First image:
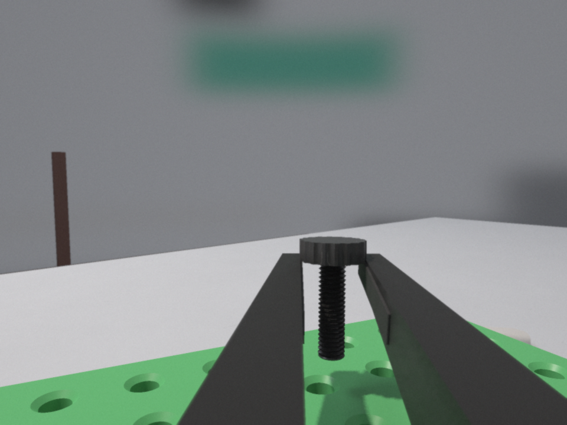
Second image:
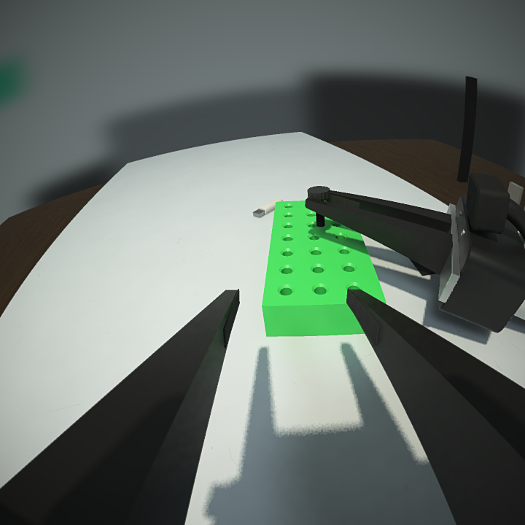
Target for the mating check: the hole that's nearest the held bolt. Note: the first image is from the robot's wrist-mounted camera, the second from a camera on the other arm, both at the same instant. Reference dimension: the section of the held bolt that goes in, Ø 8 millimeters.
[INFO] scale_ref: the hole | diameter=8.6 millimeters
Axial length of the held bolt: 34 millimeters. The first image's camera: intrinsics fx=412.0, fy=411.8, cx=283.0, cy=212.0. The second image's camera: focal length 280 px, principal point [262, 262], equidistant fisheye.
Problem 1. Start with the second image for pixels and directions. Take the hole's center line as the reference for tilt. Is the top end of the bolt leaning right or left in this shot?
Left.

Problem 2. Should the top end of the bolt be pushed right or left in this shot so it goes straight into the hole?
Right.

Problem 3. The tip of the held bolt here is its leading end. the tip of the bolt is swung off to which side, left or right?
right

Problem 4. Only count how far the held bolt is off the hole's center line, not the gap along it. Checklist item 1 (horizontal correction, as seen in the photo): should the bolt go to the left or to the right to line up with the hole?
Left
